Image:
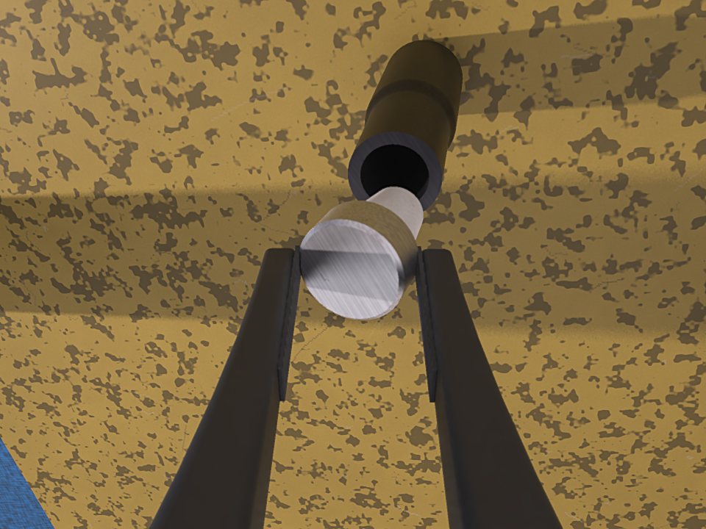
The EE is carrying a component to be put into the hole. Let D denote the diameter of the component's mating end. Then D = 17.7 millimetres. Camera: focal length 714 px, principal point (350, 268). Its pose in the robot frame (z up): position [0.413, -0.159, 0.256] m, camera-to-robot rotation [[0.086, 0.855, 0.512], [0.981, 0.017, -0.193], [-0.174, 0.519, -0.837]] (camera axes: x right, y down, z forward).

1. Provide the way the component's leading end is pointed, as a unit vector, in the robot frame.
[0.04, 0.20, -0.98]
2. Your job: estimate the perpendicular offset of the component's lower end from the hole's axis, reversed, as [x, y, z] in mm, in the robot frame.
[-5.1, -1.7, 0.0]
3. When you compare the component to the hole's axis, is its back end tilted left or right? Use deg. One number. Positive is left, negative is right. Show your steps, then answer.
Leading end at (397, 212)
30 mm back along its center line: (353, 267)
If it were straight, that would be at (380, 274)
The difference has a component of 28.5 px left
At about 4.6 px/mm, that's 28.5 / 4.6 = 6.2 mm
Its back end leans asin(6.2 / 30) = 12° that way, so its leading end points right
Final answer: 12
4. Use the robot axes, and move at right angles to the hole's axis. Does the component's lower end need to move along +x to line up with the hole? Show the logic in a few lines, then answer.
Move right ≈ -3.1 mm, along [0.29, 0.96, 0.00]
Move farther from the camera ≈ -4.4 mm, along [0.96, -0.29, 0.00]
x: -3.1 × 0.29 + -4.4 × 0.96 = -5.1 mm
Final answer: No
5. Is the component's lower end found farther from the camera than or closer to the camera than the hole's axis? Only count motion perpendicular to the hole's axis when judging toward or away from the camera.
Farther
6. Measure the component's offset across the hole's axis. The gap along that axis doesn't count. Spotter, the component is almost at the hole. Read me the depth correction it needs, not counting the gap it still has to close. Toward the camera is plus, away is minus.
+4.4 mm
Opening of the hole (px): (394, 176)
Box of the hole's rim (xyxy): [360, 144, 429, 207]
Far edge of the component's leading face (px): (390, 234)
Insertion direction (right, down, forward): [0.17, -0.52, 0.84]
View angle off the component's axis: 31°
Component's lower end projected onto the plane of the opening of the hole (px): (401, 194)
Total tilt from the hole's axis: 12°
